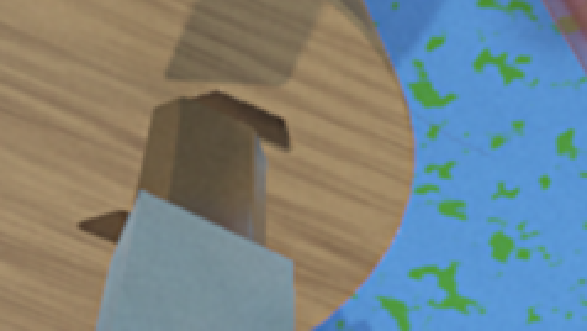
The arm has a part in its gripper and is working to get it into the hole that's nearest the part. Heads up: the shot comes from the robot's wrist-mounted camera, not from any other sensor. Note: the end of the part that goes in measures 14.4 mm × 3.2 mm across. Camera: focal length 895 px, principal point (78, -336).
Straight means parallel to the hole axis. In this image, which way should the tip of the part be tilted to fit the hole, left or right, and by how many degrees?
Left, 10 degrees
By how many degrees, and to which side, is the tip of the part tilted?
10° to the right
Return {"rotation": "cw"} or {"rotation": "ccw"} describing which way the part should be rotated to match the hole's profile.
{"rotation": "cw"}
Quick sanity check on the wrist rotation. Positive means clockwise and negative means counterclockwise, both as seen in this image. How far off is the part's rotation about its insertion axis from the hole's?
-9°
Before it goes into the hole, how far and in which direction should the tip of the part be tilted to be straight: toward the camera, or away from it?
10° toward the camera
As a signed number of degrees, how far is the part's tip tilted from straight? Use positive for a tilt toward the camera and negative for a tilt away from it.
-10°
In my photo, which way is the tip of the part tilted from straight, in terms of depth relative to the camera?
Away from the camera
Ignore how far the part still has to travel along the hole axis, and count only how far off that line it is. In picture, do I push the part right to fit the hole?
Yes
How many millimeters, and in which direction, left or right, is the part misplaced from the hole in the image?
3.6 mm, left
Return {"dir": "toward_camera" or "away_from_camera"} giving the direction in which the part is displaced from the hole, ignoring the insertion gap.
{"dir": "toward_camera"}
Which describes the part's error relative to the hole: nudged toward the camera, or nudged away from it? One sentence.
It's nudged toward the camera.
